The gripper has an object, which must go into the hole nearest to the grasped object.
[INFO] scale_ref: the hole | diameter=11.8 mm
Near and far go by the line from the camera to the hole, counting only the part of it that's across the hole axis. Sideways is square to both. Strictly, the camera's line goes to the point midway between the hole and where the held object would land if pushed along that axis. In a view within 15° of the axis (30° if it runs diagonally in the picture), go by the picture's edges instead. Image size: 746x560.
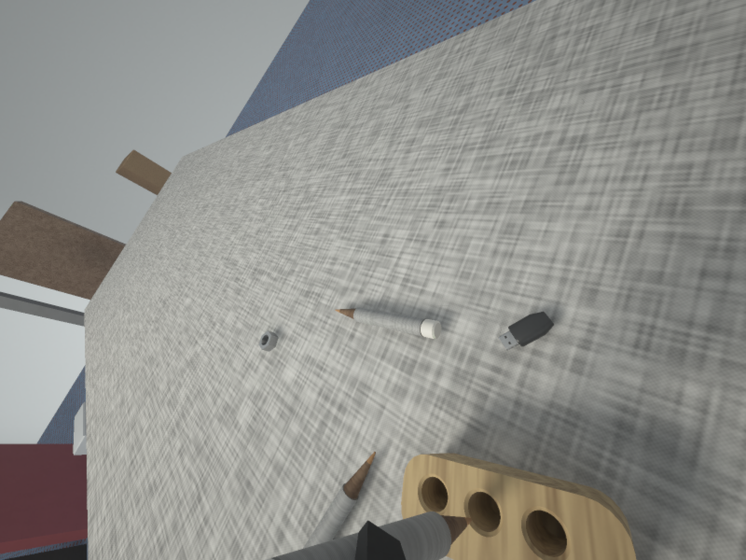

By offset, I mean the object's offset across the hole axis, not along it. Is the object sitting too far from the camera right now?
Yes

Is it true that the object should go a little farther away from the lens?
No

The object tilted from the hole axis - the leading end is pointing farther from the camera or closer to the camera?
Closer

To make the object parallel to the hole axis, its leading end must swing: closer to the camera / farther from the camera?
Farther

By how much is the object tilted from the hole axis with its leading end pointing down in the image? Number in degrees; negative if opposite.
2

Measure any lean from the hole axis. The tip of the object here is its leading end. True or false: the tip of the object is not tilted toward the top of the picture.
True
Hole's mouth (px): [482, 511]
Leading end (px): [470, 519]
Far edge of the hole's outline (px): [469, 518]
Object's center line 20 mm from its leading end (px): [444, 530]
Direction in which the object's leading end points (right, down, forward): [0.65, 0.38, 0.66]
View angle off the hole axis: 21°
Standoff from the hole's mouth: 0.2 mm
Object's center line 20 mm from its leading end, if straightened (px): [449, 531]
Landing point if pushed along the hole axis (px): [470, 519]
